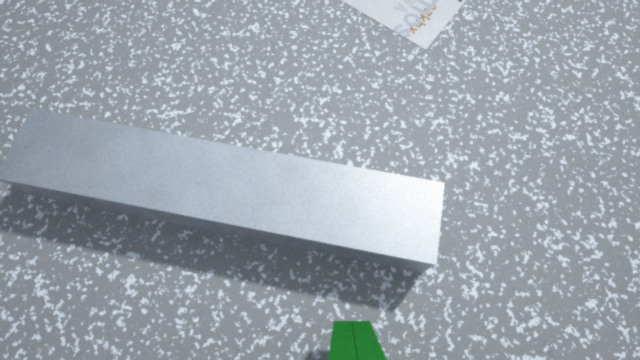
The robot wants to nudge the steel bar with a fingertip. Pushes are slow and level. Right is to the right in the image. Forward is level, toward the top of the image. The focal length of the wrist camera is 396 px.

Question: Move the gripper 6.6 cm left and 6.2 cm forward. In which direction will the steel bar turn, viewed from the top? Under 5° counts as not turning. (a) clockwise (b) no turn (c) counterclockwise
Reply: b

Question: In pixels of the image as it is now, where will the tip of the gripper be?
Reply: [182, 164]
